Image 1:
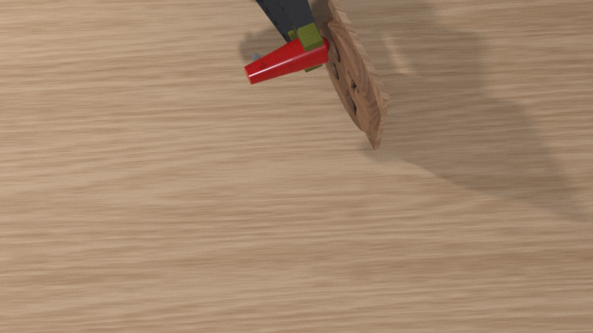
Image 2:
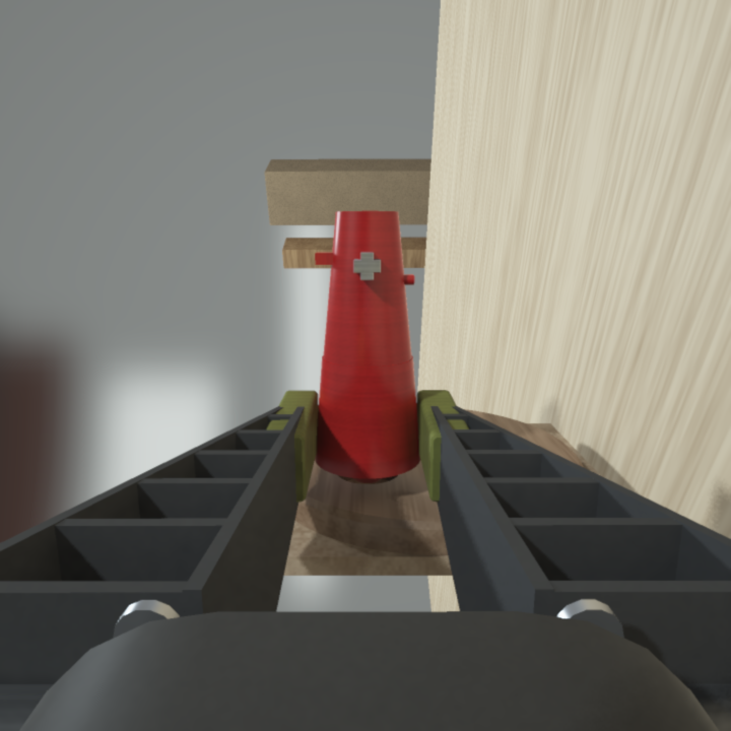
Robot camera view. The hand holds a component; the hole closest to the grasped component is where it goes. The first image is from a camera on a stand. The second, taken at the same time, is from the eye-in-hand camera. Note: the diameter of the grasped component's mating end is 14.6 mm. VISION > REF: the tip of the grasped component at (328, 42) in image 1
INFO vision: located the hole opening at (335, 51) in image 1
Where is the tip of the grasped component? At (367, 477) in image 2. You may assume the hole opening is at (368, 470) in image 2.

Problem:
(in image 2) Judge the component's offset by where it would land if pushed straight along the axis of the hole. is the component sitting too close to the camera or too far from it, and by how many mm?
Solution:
too close to the camera, 8.8 mm

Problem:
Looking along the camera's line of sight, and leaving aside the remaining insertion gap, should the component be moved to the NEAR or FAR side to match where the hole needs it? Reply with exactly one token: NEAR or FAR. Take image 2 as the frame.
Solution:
FAR

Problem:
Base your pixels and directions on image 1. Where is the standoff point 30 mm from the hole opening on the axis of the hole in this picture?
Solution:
(298, 67)

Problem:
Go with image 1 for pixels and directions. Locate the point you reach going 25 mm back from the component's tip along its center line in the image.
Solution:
(297, 55)

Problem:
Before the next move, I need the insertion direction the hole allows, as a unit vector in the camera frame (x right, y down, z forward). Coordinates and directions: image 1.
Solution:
[0.91, -0.39, 0.12]

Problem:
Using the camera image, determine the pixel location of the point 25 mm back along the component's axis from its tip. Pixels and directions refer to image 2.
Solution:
(367, 381)

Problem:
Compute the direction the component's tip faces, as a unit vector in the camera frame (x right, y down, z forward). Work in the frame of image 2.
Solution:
[0.00, 0.97, 0.22]

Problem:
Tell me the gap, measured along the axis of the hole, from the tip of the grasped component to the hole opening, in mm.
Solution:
1.9

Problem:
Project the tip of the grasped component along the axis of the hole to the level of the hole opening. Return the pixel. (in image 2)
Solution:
(367, 484)

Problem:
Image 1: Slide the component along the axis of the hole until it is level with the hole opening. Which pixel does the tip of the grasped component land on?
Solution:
(330, 41)
